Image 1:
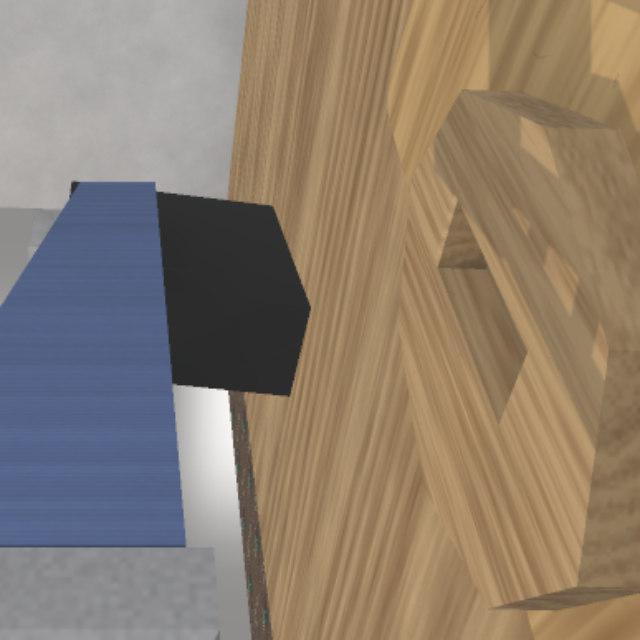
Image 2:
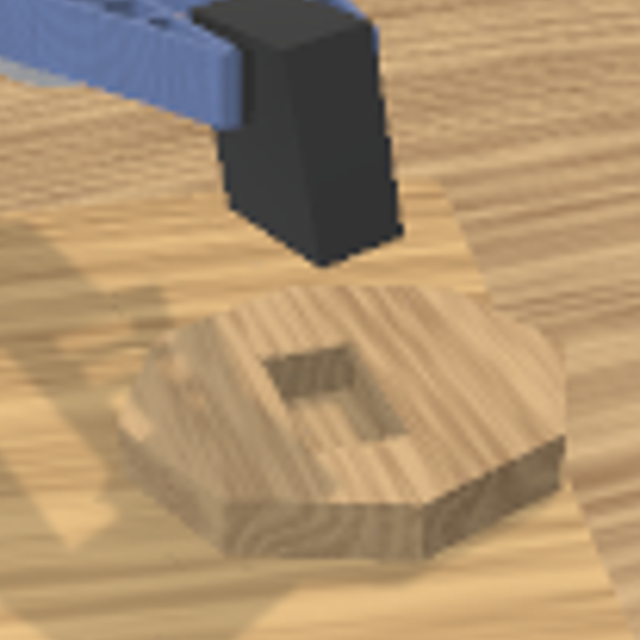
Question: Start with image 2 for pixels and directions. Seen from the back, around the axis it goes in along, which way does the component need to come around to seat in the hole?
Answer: Clockwise

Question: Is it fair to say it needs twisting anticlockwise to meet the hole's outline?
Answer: No

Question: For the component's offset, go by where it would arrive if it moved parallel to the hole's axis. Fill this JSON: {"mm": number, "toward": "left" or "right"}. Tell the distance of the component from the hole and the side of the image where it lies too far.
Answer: {"mm": 2, "toward": "left"}

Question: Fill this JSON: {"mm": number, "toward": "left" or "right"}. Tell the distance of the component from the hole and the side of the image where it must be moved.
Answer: {"mm": 2, "toward": "right"}

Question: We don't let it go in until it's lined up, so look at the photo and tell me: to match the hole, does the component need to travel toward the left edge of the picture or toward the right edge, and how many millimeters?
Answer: Toward the right edge, 2 mm

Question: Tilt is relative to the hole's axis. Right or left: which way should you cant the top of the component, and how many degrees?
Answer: Right, 6 degrees
